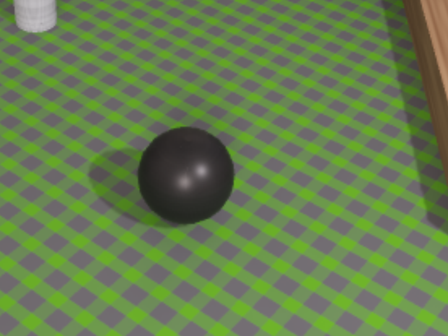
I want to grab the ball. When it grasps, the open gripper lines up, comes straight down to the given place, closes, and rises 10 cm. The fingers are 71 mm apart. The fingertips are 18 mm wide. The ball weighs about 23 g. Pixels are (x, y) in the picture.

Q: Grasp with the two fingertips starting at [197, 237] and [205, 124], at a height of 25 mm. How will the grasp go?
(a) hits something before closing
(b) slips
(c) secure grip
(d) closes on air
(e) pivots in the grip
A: c
